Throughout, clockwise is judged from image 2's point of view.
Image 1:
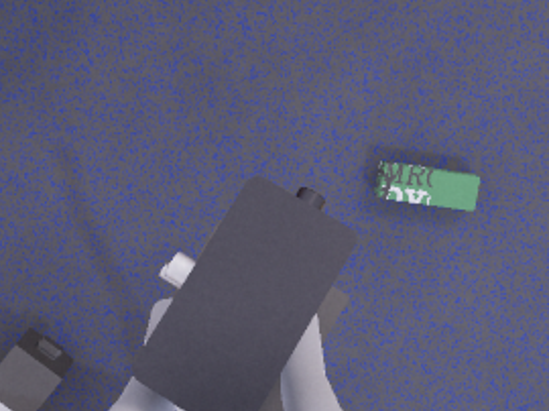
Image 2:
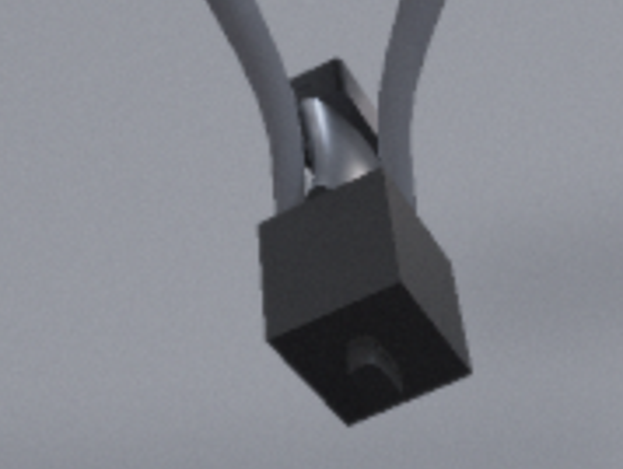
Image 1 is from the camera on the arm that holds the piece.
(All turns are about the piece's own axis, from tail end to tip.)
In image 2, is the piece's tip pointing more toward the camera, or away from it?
Toward

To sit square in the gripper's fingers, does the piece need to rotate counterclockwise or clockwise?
Clockwise

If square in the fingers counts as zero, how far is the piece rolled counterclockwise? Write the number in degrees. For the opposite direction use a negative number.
28
